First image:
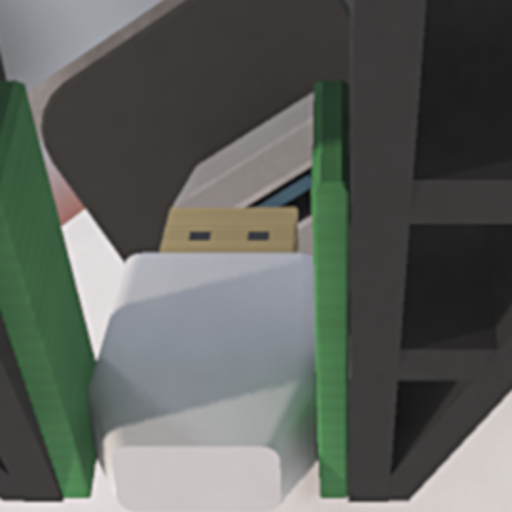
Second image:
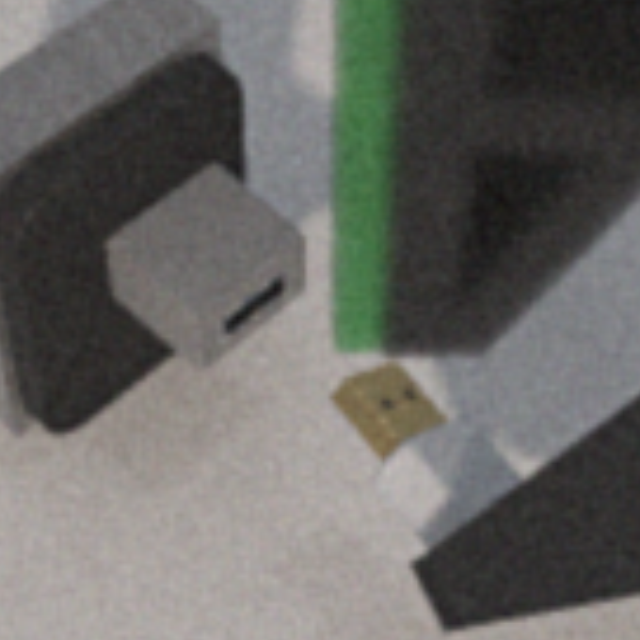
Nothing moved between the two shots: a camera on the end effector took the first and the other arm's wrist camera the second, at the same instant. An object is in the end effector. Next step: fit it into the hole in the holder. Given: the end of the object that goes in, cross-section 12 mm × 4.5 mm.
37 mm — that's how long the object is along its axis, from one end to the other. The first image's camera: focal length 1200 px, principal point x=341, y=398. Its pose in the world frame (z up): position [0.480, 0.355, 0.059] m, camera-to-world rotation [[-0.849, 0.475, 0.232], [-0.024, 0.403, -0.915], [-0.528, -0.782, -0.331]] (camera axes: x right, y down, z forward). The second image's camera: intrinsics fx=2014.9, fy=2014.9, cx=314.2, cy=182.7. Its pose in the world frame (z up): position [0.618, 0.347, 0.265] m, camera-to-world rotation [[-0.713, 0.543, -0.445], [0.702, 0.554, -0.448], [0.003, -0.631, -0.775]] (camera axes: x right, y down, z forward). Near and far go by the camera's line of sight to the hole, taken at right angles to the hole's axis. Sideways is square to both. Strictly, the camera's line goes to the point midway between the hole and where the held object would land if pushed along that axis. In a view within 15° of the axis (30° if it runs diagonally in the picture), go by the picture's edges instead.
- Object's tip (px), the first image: x=235, y=227
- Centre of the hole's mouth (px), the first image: x=279, y=210
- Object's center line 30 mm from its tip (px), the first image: x=206, y=419
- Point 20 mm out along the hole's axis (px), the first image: x=265, y=263
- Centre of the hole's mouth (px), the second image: x=254, y=304
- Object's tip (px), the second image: x=362, y=377
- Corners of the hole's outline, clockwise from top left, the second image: x=221, y=320, x=285, y=270, x=285, y=290, x=223, y=339
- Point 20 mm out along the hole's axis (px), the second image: x=355, y=390
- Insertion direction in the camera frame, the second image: [-0.70, -0.55, 0.45]
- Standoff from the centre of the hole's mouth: 21.5 mm
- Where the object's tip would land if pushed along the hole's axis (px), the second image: x=252, y=285
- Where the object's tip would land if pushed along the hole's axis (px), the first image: x=255, y=175
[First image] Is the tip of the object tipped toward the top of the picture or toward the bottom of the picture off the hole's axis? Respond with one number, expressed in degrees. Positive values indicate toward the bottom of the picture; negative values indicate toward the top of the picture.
-13
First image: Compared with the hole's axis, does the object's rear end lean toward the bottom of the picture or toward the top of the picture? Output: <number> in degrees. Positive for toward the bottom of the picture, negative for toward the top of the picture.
13
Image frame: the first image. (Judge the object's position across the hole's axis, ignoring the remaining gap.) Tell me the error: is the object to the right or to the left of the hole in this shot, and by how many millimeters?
To the left, 2.7 millimeters
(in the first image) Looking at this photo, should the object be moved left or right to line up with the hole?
It should be moved right.
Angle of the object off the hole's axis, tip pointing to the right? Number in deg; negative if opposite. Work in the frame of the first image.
-1
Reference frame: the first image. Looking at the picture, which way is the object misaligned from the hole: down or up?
Up
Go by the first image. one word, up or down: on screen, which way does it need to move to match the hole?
down
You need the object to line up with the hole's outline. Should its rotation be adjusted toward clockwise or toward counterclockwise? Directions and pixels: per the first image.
It should be adjusted toward counterclockwise.
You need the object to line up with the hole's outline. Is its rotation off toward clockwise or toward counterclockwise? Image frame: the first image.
It's off toward clockwise.
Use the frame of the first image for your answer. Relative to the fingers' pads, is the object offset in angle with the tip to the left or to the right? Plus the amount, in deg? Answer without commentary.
0°
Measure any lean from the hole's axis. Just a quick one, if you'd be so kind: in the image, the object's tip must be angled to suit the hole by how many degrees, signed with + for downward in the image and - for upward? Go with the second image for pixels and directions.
+10°
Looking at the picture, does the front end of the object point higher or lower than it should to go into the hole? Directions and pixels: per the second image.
higher
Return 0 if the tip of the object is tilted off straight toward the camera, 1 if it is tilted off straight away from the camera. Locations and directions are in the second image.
0
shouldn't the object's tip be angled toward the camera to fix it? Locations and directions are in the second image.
no
